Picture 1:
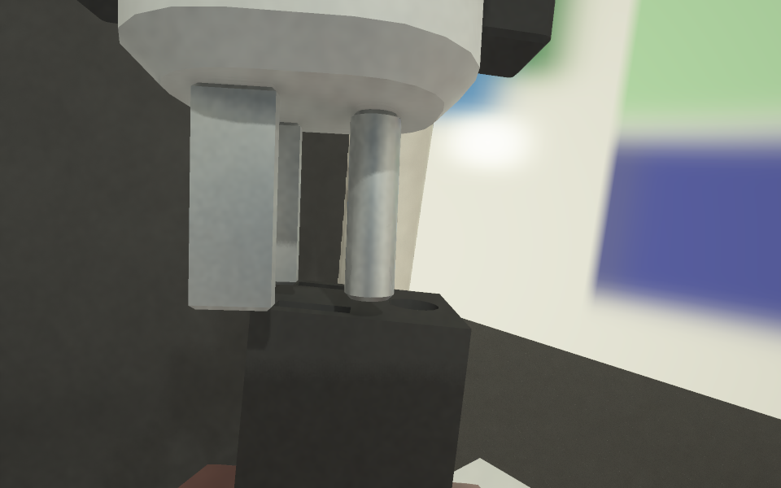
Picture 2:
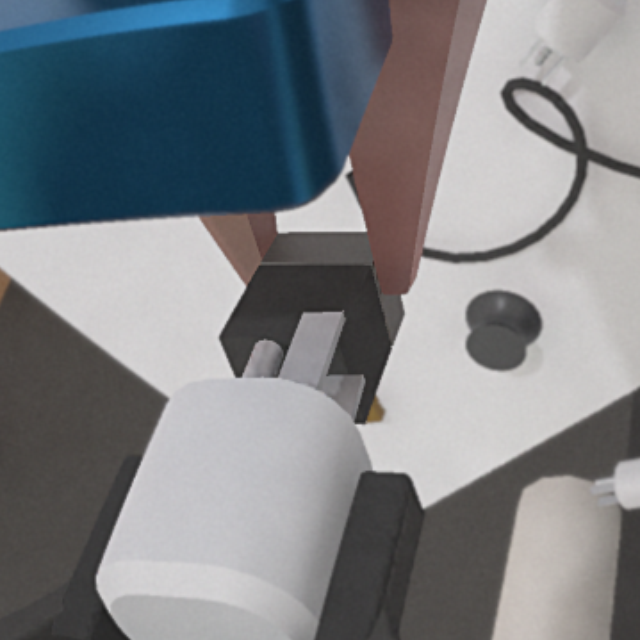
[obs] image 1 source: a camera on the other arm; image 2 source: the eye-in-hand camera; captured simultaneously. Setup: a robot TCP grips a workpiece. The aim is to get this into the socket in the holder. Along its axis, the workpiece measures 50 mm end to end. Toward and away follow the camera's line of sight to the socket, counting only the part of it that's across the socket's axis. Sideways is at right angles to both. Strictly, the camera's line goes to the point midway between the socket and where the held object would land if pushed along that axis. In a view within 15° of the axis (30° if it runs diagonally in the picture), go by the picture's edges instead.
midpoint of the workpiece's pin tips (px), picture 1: (307, 295)
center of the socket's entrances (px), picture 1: (364, 299)
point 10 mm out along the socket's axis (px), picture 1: (373, 215)
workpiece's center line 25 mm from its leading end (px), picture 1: (315, 26)
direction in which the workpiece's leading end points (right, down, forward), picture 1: [-0.04, 1.00, 0.07]
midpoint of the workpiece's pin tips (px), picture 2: (304, 347)
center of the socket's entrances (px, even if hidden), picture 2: (292, 382)
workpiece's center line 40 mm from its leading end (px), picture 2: (230, 571)
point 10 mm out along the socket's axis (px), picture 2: (272, 428)
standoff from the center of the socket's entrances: 1.6 mm
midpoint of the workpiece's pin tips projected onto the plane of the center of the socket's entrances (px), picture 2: (307, 340)
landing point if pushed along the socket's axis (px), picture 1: (306, 312)
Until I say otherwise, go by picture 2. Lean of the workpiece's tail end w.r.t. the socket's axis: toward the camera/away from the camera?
toward
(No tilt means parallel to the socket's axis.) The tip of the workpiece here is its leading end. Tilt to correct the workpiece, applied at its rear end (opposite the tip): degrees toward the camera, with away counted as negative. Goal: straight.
-2°
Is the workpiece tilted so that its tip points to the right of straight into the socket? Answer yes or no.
no
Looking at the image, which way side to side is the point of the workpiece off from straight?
Left
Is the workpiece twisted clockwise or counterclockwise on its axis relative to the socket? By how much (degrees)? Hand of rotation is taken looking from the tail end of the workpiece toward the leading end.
counterclockwise, 1 degree
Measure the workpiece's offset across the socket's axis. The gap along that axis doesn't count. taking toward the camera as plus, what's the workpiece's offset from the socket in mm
+10.7 mm
